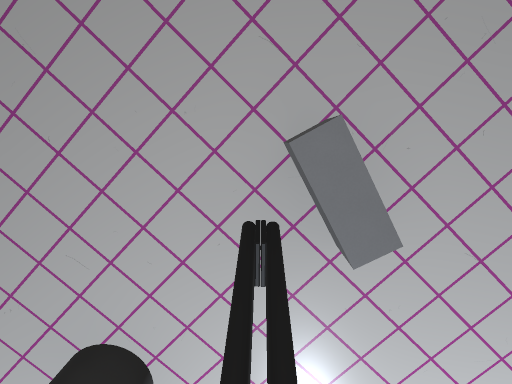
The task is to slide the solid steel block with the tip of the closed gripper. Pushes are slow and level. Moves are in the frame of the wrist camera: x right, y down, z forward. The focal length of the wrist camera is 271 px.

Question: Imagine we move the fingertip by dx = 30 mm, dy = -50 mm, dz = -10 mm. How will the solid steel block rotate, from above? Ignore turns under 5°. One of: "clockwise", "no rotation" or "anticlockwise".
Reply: clockwise

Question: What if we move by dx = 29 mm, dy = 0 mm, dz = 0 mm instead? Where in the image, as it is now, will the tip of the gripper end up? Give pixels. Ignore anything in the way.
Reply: (325, 241)

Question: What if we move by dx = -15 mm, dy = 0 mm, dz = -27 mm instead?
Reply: (219, 253)

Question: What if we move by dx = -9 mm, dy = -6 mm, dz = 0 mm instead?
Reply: (240, 227)

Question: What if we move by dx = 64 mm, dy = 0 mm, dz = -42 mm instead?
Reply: (481, 265)

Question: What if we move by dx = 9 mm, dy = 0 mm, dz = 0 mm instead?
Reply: (280, 240)

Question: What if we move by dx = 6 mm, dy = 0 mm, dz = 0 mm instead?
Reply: (273, 240)
